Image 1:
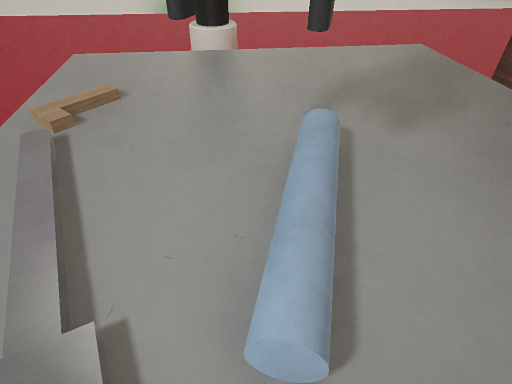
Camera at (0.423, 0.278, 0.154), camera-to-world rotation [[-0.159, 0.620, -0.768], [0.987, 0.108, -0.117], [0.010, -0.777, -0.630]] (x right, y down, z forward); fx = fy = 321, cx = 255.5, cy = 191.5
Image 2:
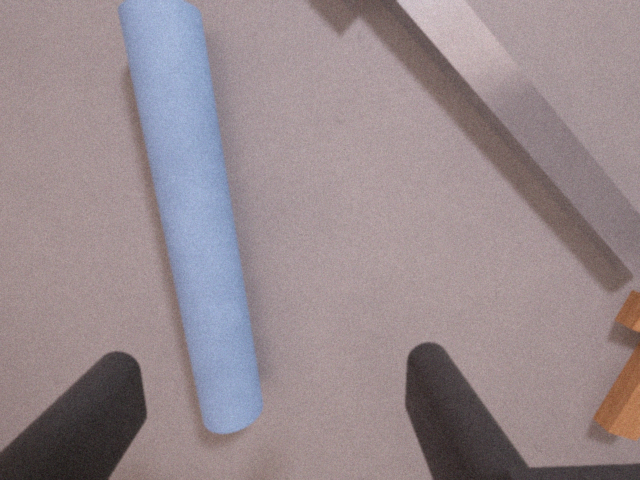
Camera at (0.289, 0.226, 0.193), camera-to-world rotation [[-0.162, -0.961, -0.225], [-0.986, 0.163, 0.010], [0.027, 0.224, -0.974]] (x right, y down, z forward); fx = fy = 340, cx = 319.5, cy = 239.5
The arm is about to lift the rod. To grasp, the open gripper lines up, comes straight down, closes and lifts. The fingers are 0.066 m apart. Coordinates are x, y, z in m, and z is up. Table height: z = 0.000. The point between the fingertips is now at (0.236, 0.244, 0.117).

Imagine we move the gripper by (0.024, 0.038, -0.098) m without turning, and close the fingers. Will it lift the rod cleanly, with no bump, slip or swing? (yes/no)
yes

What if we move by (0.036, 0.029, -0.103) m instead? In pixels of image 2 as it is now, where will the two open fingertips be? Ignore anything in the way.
(164, 211) and (290, 208)

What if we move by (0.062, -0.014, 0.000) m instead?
(130, 124) and (441, 119)

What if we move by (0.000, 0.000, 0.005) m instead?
(135, 402) and (410, 393)

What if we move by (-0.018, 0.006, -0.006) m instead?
(150, 437) and (384, 429)

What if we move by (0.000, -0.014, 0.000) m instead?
(198, 381) and (458, 373)

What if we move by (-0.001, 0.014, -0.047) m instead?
(166, 319) and (336, 314)
